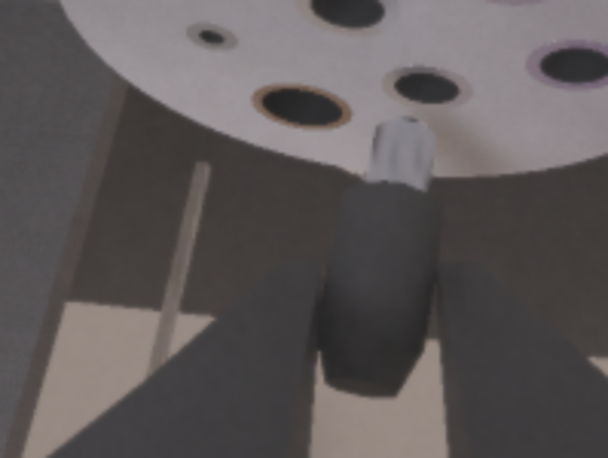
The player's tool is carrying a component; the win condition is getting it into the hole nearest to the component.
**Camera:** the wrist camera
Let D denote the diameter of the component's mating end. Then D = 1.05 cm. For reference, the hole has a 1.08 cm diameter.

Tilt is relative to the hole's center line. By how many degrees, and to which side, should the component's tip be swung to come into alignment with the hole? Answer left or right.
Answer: 3 degrees, left
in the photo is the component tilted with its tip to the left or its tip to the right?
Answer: right
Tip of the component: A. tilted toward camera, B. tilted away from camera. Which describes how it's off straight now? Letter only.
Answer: B
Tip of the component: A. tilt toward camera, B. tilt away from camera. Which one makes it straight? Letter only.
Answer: A
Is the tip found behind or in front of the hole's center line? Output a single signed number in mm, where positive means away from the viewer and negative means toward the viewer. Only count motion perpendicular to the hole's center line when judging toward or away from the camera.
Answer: +4.7
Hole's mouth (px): (426, 88)
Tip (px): (407, 127)
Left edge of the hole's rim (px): (394, 85)
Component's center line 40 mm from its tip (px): (364, 369)
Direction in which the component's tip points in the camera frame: [0.17, -0.86, 0.48]
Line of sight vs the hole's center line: 62°
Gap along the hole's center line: 5.2 mm
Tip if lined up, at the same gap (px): (423, 117)
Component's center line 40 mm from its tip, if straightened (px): (377, 374)
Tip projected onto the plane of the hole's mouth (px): (410, 99)
